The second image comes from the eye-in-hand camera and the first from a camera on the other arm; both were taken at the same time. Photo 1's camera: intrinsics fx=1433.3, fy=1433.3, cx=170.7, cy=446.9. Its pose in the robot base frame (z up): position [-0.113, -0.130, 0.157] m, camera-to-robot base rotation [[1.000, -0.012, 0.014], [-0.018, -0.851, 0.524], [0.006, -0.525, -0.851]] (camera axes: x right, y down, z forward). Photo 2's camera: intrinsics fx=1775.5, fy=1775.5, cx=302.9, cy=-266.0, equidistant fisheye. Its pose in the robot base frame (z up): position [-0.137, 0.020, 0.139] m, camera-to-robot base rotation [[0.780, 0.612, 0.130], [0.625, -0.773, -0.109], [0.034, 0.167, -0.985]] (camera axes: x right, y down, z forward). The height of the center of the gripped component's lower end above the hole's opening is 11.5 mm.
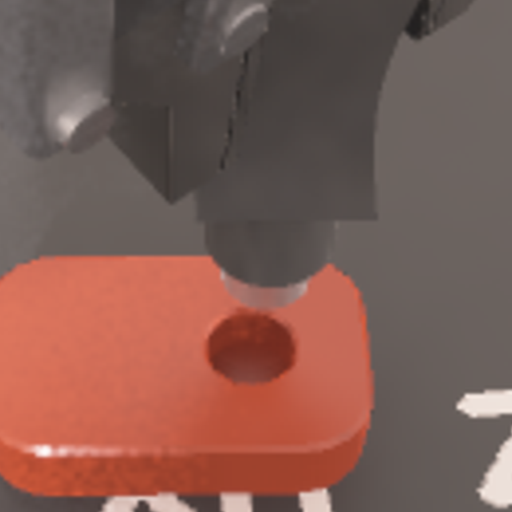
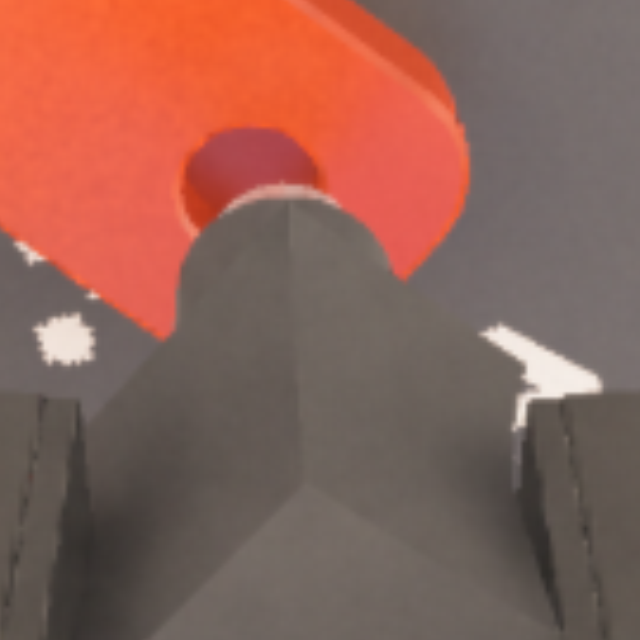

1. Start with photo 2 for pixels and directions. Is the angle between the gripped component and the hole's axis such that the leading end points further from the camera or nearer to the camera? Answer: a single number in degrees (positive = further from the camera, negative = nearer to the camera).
0
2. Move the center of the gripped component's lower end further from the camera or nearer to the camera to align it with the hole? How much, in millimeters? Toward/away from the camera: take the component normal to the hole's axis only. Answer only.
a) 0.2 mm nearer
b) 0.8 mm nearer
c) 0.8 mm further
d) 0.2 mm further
c
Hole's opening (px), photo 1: (250, 345)
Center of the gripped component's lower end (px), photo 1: (265, 274)
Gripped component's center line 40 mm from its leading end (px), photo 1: (293, 13)
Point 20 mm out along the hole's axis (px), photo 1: (260, 242)
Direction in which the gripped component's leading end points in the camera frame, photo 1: [-0.01, 0.52, 0.85]
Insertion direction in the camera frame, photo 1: [-0.01, 0.52, 0.85]
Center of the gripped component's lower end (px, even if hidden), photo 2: (283, 246)
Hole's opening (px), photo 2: (251, 193)
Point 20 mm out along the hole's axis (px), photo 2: (253, 312)
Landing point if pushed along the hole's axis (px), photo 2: (280, 183)
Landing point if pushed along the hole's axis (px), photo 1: (259, 332)
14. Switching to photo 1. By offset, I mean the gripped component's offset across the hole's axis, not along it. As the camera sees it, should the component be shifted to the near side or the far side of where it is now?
the near side
